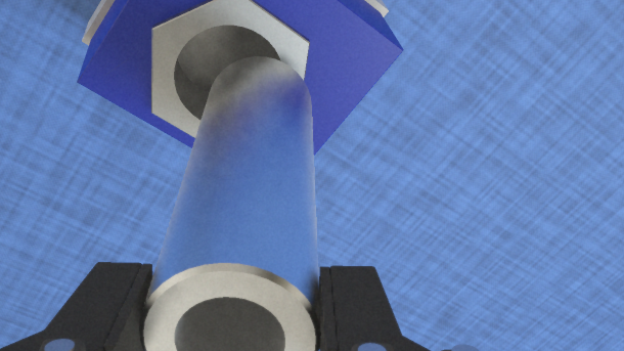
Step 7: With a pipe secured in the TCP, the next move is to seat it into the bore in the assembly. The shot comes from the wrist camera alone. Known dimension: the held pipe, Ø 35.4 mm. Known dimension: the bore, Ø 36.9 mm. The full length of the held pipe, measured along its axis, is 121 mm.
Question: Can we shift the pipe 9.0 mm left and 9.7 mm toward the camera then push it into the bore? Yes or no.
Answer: No. Swing the pipe's rear end 6° right and 5° away from the camera, pivoting on its tip. Then make that move, and push it straight in.
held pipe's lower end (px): (260, 107)
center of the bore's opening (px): (229, 78)
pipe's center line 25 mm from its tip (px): (256, 137)
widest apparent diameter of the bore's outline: 109 px
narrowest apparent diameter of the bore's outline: 102 px
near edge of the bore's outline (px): (221, 25)
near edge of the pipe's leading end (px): (254, 56)
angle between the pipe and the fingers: 9°
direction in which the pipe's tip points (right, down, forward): [-0.01, -0.53, 0.85]
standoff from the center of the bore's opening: 4.2 mm
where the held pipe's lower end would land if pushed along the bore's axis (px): (259, 101)
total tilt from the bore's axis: 8°
